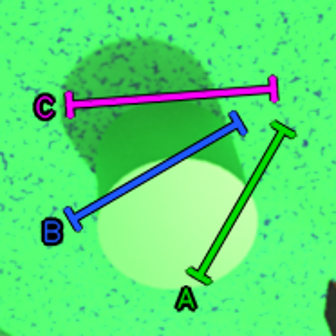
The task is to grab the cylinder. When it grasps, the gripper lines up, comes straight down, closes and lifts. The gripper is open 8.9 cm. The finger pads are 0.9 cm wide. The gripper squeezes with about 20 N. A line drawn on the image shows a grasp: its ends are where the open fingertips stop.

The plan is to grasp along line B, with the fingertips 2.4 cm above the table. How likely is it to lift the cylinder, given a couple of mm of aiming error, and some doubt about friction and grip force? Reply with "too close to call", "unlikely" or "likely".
likely
